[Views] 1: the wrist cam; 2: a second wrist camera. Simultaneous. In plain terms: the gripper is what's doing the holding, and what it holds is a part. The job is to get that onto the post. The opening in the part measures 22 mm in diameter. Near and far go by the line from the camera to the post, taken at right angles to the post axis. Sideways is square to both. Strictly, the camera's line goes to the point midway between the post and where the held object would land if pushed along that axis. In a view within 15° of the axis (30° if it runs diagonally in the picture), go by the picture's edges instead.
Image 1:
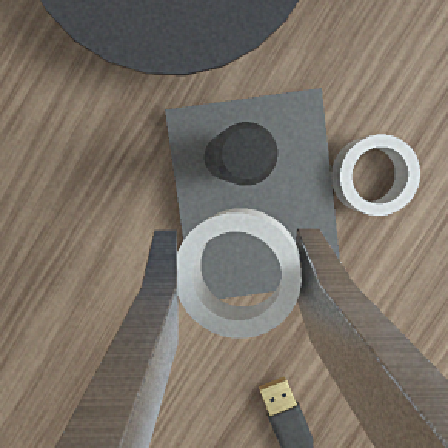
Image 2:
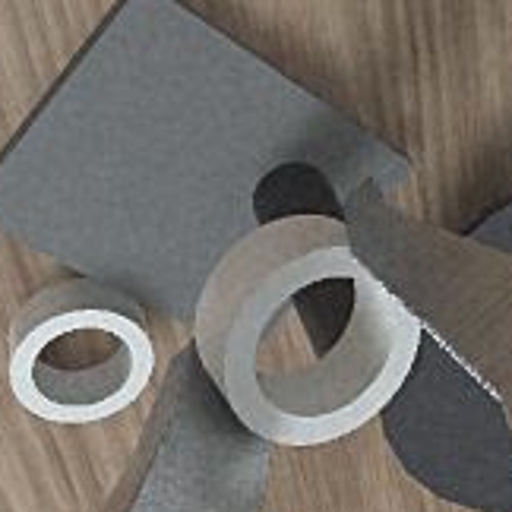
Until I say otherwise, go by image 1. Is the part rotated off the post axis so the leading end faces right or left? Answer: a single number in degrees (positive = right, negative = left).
12.7
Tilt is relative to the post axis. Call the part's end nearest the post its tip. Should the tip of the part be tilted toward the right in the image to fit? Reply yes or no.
no
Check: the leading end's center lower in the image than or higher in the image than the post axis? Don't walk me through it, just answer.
lower
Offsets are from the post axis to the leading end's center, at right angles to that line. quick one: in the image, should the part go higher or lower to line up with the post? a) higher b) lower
a
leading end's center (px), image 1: [241, 266]
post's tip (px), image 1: [247, 153]
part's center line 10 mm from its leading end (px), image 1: [237, 274]
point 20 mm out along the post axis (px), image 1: [258, 152]
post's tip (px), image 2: [378, 371]
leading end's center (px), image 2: [291, 309]
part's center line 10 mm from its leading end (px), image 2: [319, 340]
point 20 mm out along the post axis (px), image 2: [420, 454]
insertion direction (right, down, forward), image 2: [-0.27, -0.43, 0.86]
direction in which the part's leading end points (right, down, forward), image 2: [-0.42, -0.27, 0.87]
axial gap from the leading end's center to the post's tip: 9.0 mm
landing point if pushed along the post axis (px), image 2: [276, 275]
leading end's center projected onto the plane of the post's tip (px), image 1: [237, 260]
